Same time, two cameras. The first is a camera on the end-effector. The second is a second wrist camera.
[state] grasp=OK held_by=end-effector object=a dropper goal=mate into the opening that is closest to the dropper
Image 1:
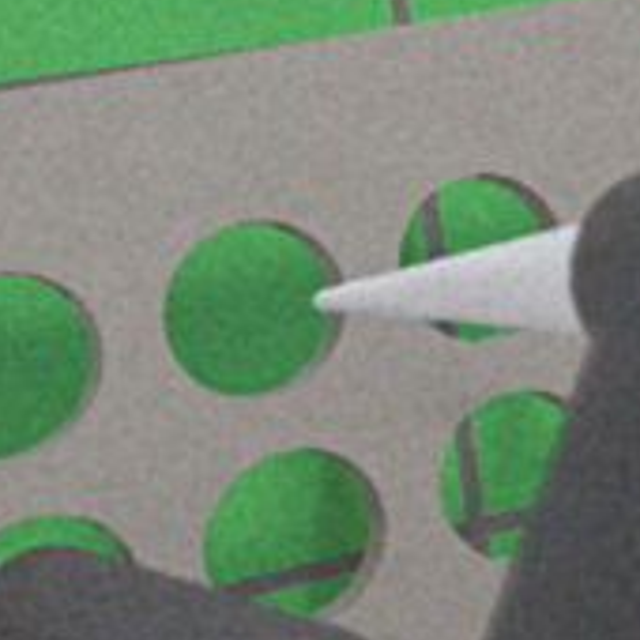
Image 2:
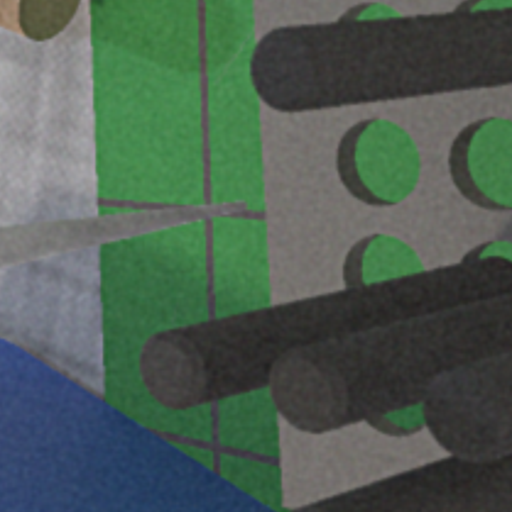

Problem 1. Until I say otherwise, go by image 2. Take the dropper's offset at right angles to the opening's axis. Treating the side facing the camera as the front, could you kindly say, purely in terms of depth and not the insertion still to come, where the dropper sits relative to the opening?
Behind it
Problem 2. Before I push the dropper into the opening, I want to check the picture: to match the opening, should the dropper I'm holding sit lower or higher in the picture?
higher
